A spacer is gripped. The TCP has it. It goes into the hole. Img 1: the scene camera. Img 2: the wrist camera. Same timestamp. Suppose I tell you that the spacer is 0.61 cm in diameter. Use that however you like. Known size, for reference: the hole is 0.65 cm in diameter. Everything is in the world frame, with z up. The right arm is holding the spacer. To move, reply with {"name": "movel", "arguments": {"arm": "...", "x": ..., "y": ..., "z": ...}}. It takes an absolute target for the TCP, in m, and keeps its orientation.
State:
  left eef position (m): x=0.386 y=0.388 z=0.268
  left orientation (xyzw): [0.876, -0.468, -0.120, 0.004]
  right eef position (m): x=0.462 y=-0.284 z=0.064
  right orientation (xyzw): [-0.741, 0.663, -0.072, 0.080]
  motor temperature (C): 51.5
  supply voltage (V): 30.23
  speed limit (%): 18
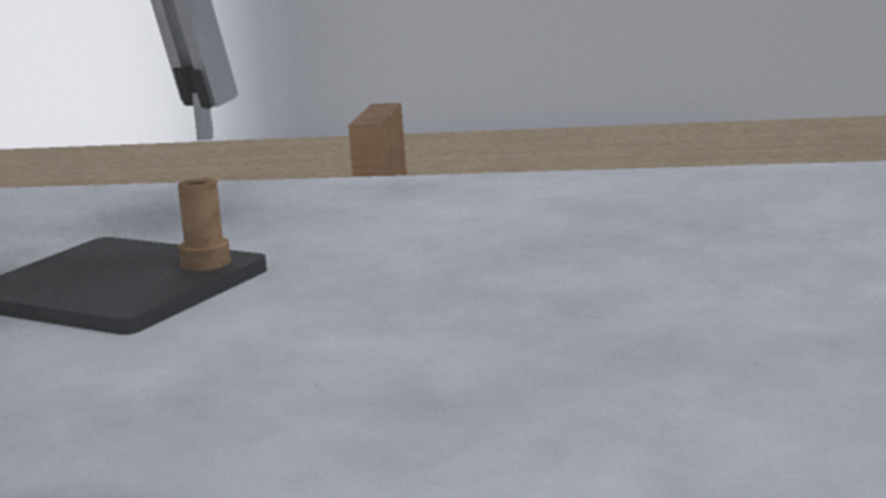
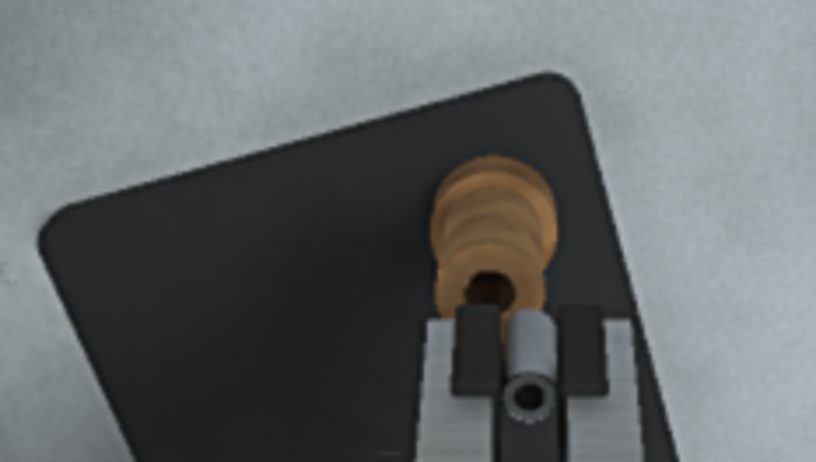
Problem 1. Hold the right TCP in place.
{"name": "movel", "arguments": {"arm": "right", "x": 0.462, "y": -0.284, "z": 0.064}}
